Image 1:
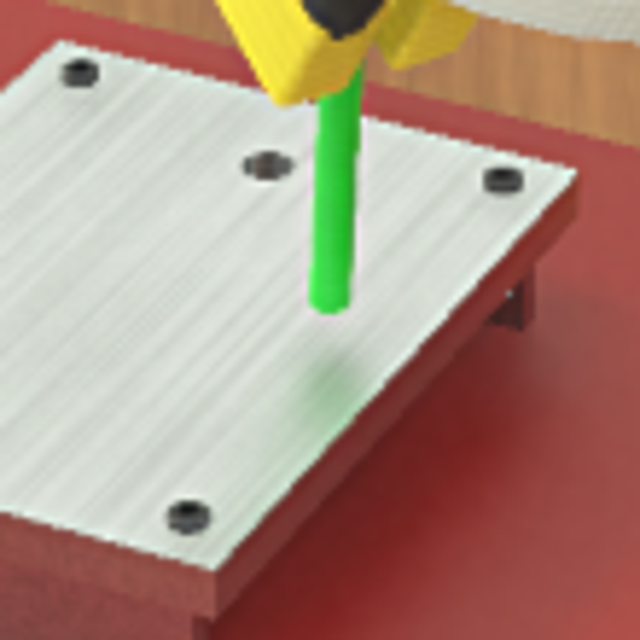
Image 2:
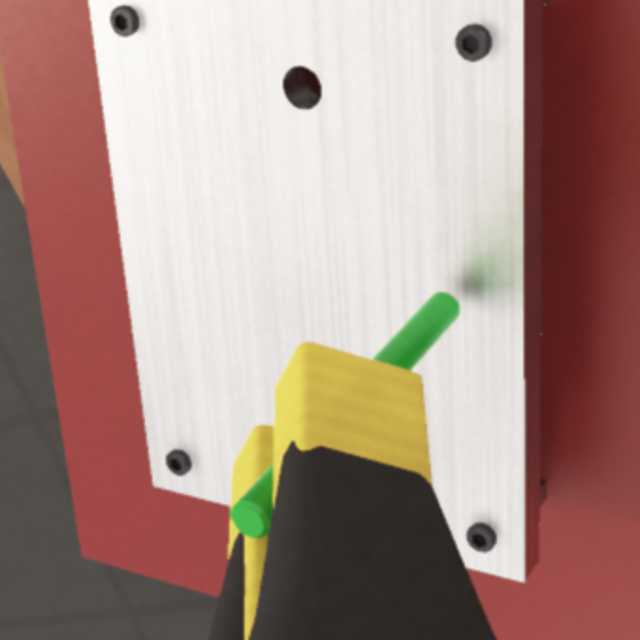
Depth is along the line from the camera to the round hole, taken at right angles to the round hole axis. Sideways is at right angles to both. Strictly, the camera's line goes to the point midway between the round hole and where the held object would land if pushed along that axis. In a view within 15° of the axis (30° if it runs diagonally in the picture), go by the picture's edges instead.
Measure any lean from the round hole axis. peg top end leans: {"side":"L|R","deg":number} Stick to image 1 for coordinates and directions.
{"side":"R","deg":2}
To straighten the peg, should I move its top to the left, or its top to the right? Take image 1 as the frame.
Top to the left
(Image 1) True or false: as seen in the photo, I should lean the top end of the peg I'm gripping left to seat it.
True
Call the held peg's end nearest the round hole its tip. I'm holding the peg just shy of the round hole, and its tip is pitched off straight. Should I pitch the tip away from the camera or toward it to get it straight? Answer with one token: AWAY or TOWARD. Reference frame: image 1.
TOWARD
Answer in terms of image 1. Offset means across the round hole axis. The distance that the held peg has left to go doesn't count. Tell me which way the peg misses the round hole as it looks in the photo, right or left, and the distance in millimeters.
Right, 5.8 millimeters
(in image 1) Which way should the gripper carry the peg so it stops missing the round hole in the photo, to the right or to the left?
It should carry it to the left.
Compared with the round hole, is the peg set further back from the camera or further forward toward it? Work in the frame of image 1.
Further forward
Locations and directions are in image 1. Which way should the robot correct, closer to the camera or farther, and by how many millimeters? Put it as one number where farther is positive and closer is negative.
+29.9 mm
